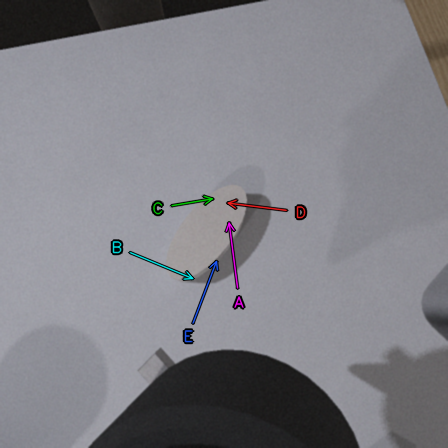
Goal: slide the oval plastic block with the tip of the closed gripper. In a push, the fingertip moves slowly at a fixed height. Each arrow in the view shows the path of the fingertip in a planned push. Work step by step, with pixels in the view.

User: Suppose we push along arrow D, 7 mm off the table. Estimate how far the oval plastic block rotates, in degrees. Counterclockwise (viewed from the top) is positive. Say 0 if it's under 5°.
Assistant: Center of mass: (207, 233)
Path: (286, 210) to (228, 203)
Looking along the push, its line passes 28 mm right of the center of mass.
Pushing on the right turns it counterclockwise.
Answer: 24
